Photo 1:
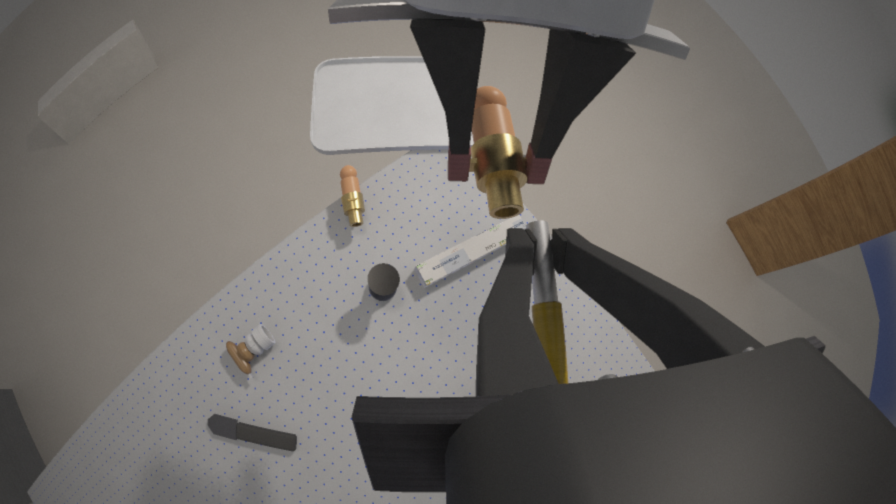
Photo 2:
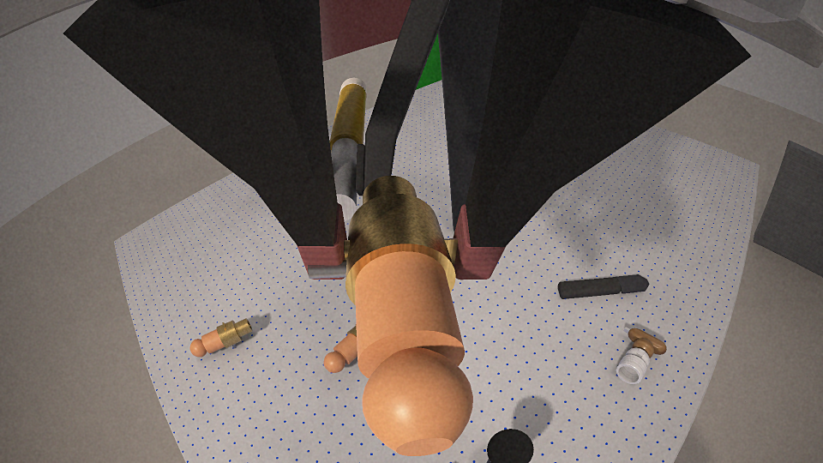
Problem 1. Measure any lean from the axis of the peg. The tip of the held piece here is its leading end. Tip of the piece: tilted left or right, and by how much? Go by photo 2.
Left by 2°
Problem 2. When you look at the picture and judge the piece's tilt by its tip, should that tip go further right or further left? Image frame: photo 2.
The tip should go further right.
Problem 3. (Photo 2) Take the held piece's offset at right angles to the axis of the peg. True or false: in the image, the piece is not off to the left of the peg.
True
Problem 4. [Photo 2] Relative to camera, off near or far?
Near
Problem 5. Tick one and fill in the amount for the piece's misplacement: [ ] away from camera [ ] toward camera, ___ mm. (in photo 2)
Toward camera, 6.8 mm
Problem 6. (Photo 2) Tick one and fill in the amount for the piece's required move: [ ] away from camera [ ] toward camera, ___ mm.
Away from camera, 6.8 mm
